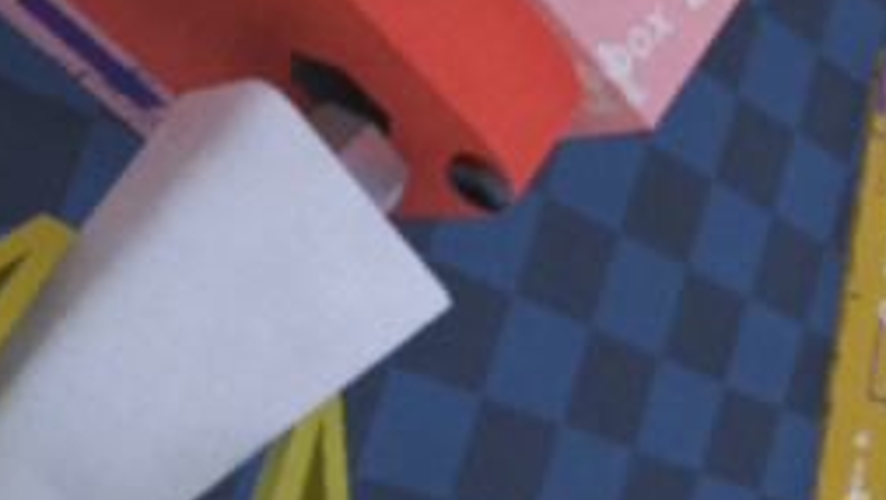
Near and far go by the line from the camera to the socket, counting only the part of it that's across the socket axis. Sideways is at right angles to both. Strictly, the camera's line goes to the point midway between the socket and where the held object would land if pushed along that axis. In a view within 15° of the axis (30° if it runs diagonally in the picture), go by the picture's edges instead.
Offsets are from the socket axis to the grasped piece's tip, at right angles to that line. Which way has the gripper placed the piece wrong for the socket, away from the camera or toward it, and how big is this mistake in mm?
Away from the camera, 1.7 mm.

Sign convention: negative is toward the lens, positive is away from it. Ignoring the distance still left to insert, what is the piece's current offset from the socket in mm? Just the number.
1.7

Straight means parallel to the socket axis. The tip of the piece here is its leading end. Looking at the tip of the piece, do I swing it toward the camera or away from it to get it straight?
Toward

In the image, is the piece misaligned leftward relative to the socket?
No

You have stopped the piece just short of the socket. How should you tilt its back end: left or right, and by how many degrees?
Right, 6.8°
